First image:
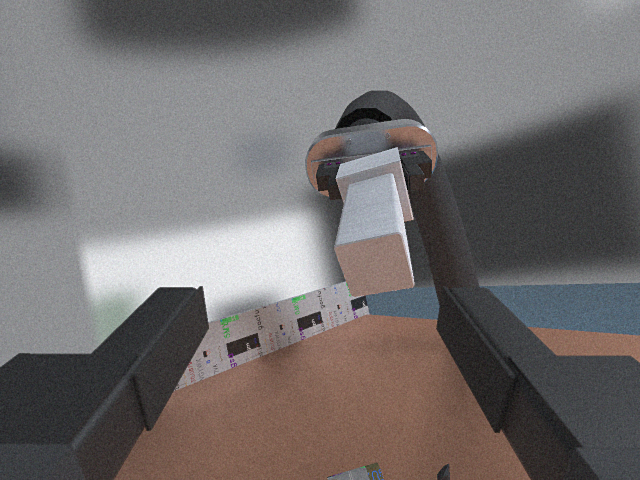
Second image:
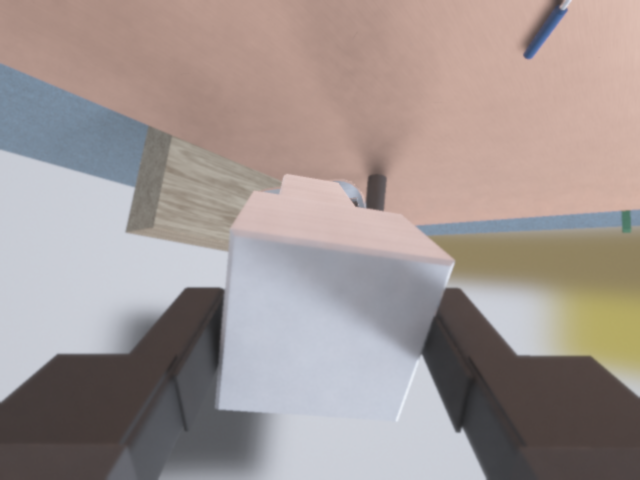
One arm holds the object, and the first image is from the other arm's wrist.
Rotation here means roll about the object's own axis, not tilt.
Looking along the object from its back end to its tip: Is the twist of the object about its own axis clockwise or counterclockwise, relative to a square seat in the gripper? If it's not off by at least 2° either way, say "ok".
Clockwise
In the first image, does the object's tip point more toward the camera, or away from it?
Toward
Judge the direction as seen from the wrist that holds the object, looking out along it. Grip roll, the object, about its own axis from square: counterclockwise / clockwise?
Clockwise
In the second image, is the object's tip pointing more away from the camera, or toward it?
Away
